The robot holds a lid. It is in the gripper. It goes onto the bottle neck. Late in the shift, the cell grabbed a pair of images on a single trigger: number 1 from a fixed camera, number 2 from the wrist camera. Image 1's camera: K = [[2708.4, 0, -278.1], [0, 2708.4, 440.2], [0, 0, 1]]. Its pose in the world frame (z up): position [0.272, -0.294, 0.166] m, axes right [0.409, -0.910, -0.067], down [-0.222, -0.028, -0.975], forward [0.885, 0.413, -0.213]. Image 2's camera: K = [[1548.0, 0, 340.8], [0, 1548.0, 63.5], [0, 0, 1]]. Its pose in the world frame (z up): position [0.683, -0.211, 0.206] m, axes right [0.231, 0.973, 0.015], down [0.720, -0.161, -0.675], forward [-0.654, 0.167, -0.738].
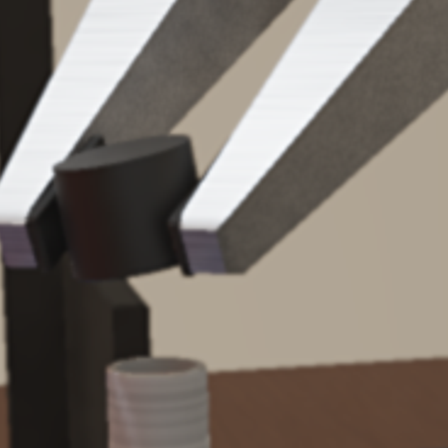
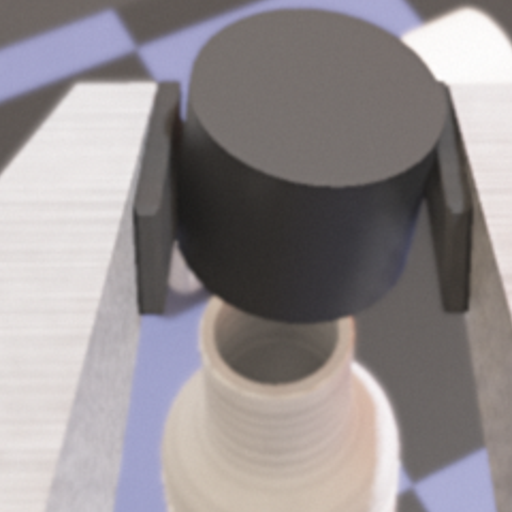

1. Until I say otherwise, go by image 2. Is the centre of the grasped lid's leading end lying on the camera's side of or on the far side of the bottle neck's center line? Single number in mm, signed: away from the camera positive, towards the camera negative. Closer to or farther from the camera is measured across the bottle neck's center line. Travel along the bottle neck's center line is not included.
0
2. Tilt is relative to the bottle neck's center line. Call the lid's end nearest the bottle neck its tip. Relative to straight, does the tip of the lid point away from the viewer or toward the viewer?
toward
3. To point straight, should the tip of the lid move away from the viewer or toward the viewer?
away
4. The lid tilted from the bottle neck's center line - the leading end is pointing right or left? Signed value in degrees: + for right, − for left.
-8
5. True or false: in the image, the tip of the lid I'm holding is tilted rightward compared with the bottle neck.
False
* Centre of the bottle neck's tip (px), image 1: [156, 366]
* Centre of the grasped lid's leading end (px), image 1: [143, 263]
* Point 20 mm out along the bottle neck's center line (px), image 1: [151, 215]
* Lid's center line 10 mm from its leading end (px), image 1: [128, 189]
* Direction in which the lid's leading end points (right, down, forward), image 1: [0.23, 0.95, 0.20]
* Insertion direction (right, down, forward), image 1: [0.07, 0.97, 0.21]
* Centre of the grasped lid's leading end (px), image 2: [291, 231]
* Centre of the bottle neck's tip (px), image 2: [276, 330]
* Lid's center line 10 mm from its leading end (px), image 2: [308, 141]
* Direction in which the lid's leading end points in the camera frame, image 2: [-0.15, 0.74, 0.66]
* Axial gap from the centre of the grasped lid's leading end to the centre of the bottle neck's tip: 14 mm
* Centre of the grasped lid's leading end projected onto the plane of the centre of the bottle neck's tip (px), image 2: [293, 328]
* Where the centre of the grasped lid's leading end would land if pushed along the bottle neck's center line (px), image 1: [146, 365]
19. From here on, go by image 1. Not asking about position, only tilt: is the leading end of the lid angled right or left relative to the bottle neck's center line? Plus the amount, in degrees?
9° right
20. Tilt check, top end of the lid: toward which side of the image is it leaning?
Left
